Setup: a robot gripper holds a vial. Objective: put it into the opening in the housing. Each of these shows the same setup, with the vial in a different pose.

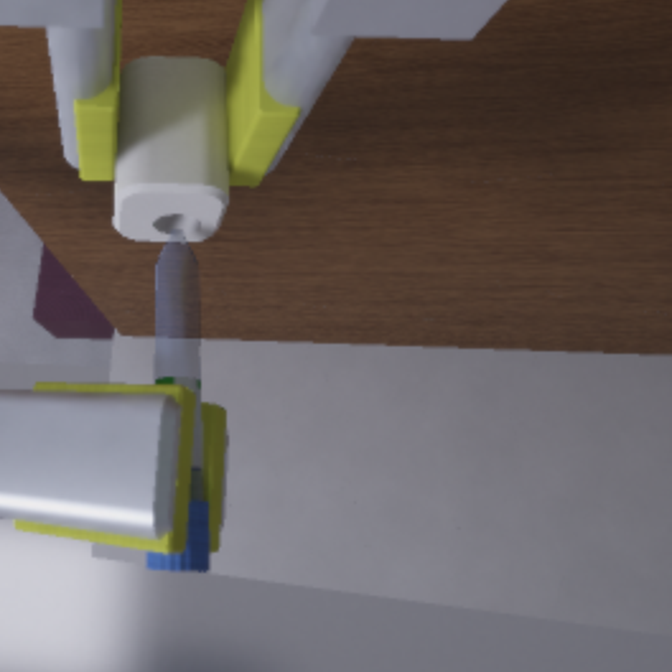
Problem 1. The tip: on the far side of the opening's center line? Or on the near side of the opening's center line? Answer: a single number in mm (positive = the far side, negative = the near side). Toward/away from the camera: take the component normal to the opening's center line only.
0
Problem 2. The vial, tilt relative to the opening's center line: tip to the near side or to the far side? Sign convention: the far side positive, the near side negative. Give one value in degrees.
1
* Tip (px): [177, 230]
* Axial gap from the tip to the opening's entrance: 1 mm

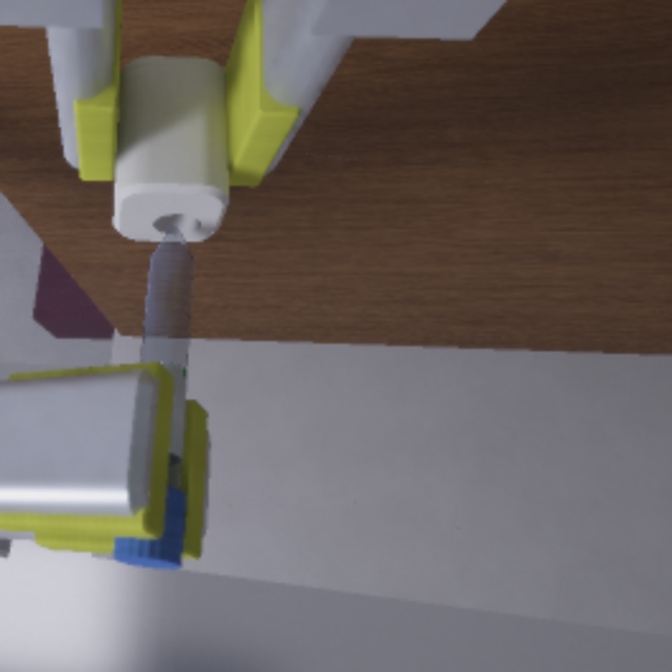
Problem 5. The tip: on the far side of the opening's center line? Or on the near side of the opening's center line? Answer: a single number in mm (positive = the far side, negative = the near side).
0
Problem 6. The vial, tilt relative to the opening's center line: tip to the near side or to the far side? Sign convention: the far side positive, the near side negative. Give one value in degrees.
10
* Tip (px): [175, 229]
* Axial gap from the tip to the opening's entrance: 1 mm

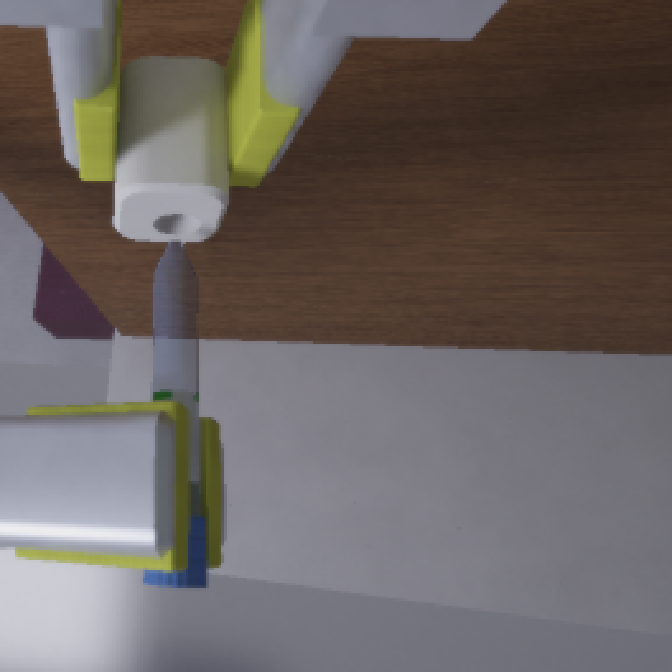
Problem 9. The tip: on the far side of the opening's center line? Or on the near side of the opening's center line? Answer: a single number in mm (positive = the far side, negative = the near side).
0
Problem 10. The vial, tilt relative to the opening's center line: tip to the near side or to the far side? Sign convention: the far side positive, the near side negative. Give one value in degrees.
0
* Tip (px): [175, 240]
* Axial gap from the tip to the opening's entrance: 3 mm

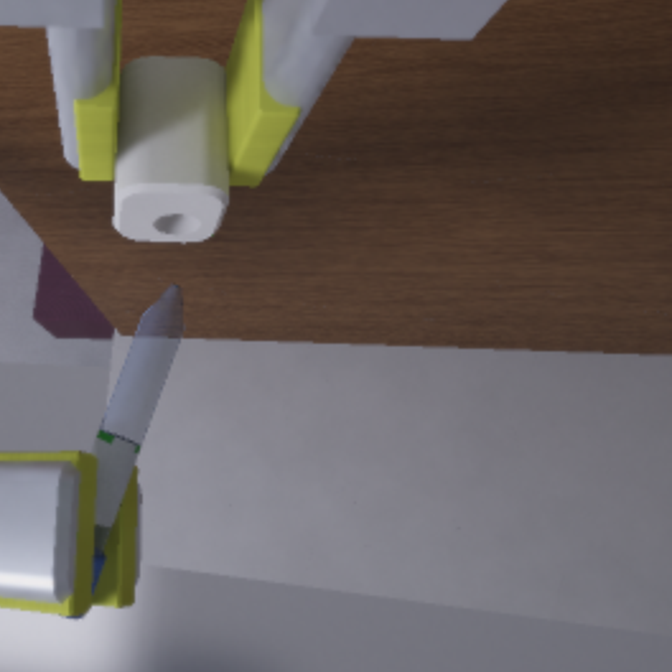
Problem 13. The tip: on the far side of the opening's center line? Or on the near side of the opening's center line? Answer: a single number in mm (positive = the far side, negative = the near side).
0
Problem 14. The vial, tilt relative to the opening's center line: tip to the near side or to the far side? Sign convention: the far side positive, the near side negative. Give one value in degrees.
-9
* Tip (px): [177, 286]
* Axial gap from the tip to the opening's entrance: 12 mm

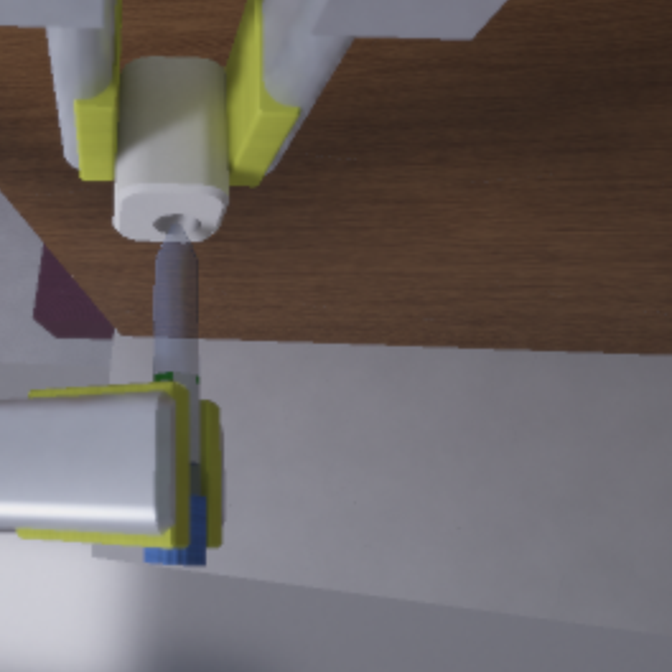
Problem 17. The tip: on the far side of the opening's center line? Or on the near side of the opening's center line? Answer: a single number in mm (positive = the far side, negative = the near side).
0
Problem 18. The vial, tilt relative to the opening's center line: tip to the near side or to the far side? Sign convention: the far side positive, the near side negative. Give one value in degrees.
0
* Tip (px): [176, 225]
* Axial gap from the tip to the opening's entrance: 0 mm

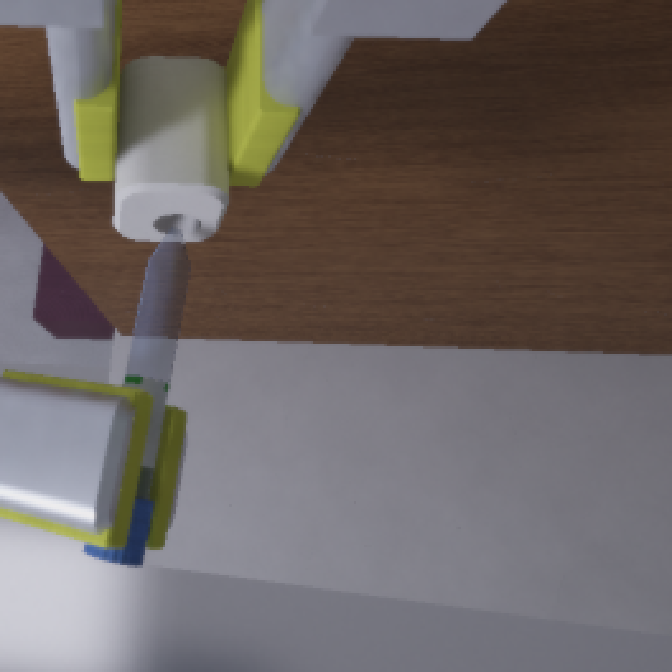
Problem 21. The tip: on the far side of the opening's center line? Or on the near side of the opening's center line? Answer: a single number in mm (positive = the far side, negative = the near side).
0
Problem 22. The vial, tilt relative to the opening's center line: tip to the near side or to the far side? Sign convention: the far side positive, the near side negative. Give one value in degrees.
-4
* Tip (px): [176, 229]
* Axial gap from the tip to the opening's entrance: 1 mm
